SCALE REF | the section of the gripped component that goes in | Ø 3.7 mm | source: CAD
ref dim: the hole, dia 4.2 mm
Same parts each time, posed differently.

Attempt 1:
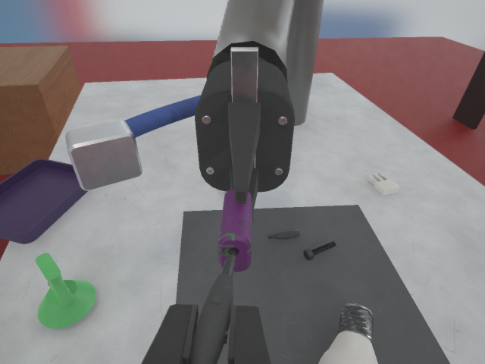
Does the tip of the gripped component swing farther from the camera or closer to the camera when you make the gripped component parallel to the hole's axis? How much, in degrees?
3° farther
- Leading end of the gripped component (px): [231, 258]
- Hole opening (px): [233, 251]
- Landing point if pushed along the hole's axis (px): [232, 246]
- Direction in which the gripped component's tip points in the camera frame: [0.18, -0.54, 0.82]

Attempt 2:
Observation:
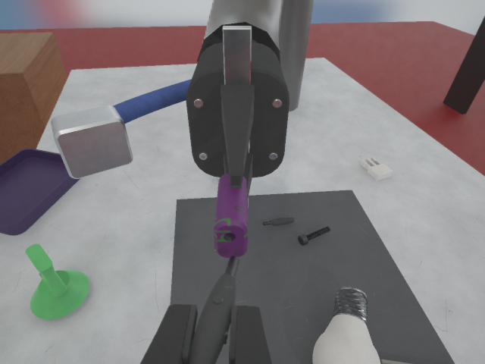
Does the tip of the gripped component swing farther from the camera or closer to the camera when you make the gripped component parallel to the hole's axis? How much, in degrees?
0°
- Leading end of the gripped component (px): [234, 259]
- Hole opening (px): [229, 237]
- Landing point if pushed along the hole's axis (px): [235, 245]
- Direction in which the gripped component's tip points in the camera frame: [0.22, -0.53, 0.82]

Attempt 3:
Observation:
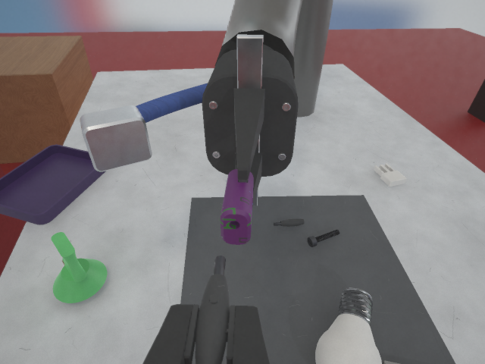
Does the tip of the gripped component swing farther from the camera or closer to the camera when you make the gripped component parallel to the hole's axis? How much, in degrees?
2° closer
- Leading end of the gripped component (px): [220, 259]
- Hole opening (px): [234, 225]
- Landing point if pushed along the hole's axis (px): [225, 224]
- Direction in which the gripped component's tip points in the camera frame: [0.02, -0.52, 0.85]

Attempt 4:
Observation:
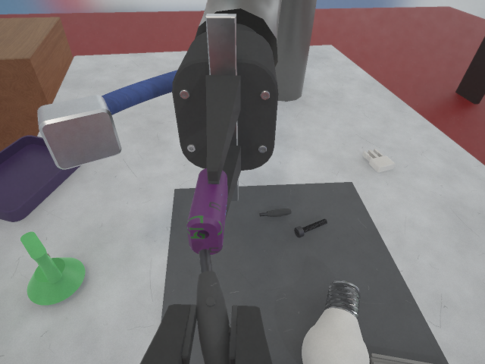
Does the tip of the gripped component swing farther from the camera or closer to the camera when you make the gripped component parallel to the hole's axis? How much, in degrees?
5° farther
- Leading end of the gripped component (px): [204, 251]
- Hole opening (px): [203, 234]
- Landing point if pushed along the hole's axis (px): [206, 239]
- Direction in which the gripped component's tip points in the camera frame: [-0.20, -0.68, 0.71]

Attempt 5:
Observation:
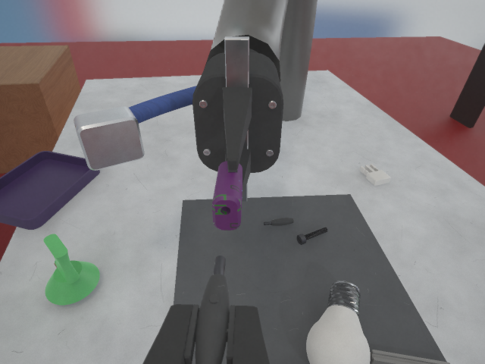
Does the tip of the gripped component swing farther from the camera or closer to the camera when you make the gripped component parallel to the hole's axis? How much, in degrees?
0°
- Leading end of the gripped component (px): [220, 259]
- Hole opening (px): [225, 210]
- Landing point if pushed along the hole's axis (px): [225, 210]
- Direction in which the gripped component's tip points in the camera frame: [0.02, -0.52, 0.85]
